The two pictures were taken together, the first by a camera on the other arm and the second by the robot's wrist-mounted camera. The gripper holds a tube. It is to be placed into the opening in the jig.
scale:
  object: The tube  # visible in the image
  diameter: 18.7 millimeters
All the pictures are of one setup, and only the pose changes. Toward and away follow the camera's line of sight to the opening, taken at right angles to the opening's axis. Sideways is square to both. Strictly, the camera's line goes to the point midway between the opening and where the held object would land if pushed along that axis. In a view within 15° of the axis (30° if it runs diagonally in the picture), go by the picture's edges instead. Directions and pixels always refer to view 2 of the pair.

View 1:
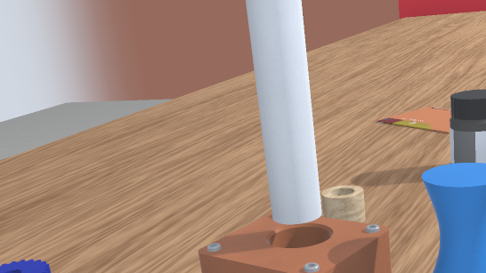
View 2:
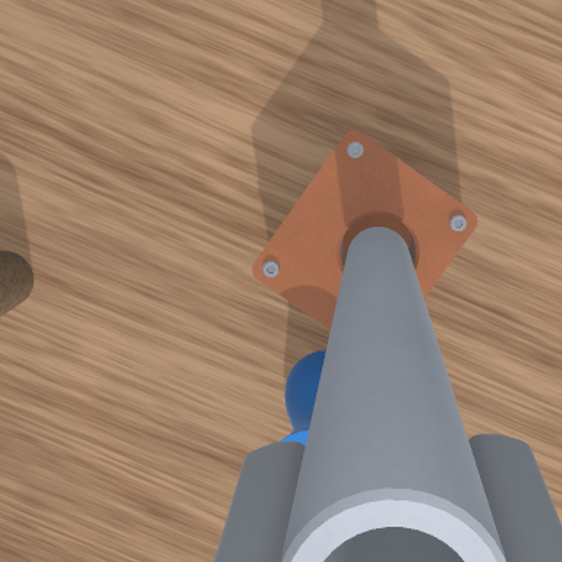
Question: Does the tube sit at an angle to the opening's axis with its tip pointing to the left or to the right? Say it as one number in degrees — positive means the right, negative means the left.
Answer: 0
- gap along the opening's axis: 7.9 mm

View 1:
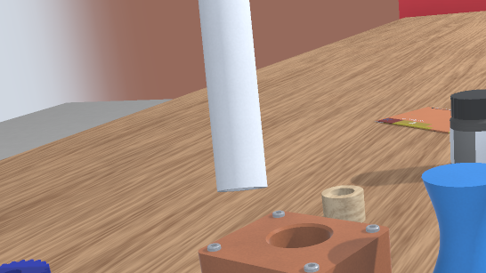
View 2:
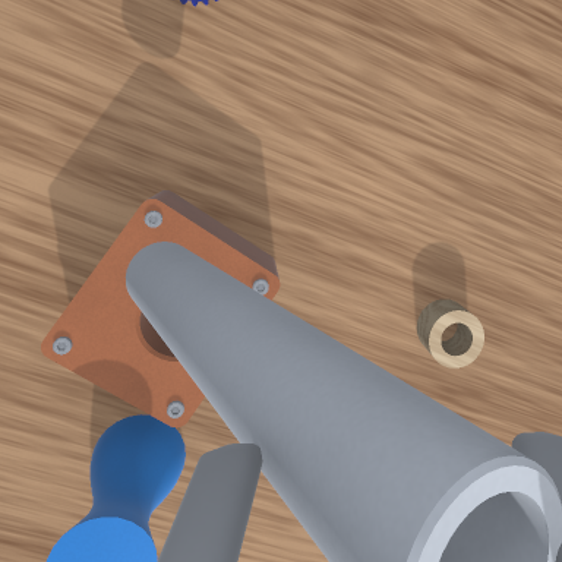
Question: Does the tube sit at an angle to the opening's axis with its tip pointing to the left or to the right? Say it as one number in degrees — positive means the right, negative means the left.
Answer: -17
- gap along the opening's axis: 20.8 mm

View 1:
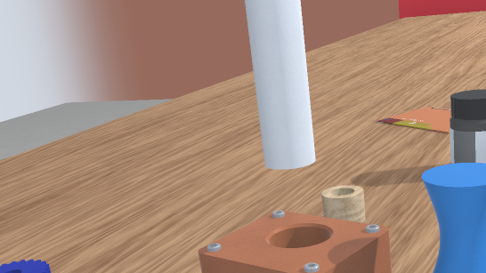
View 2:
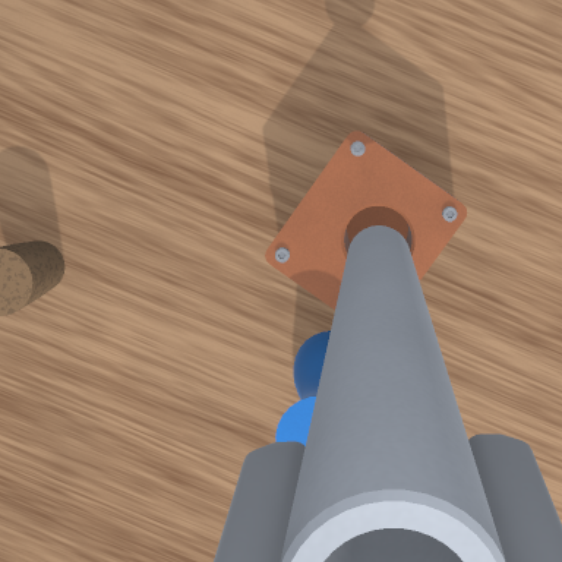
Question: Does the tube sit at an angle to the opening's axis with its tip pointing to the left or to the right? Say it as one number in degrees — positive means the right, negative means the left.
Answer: 0
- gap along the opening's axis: 28.8 mm

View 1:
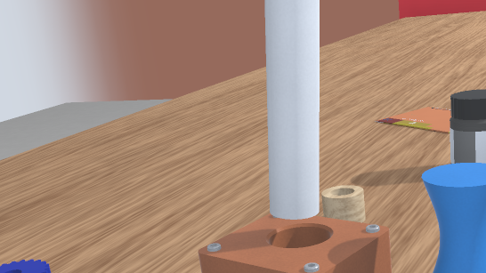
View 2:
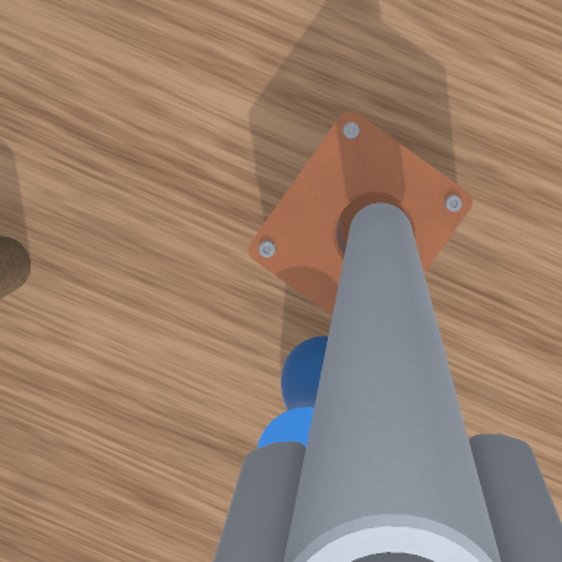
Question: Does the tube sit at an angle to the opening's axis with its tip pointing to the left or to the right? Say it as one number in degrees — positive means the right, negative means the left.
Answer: 0
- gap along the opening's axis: 9.1 mm

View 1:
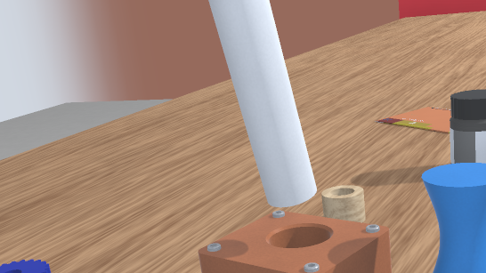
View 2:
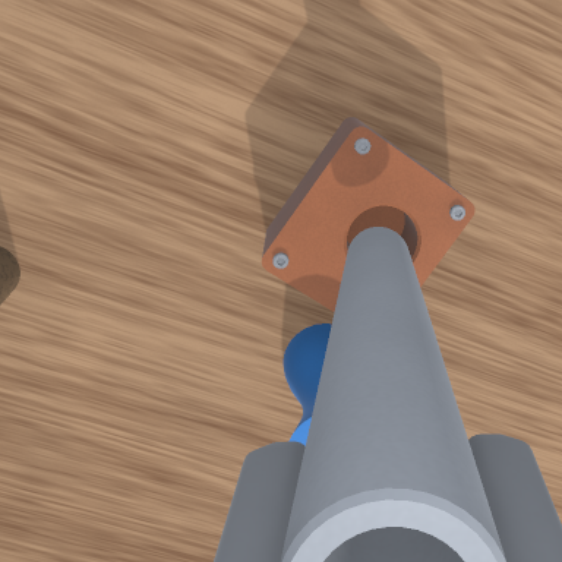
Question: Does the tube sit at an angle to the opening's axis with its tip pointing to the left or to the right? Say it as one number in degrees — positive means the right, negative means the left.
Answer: 4
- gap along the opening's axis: 17.5 mm
